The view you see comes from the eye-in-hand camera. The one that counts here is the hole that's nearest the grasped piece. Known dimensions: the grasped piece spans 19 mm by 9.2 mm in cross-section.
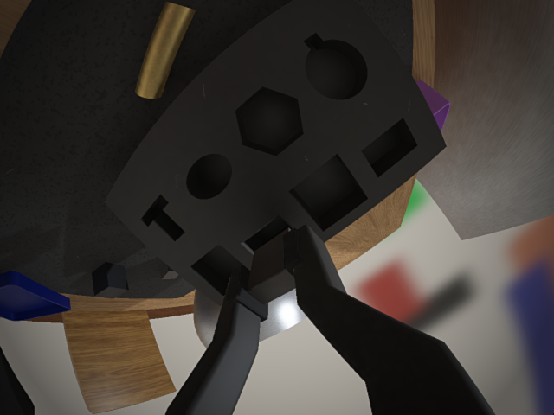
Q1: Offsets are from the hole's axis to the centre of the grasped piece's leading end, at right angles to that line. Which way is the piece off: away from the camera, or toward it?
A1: toward
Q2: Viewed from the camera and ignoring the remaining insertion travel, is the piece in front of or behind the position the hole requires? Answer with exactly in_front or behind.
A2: in_front
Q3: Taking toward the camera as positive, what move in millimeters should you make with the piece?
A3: -2 mm
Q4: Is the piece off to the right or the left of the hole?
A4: It's off to the right.
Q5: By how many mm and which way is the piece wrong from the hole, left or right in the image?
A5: 4 mm right
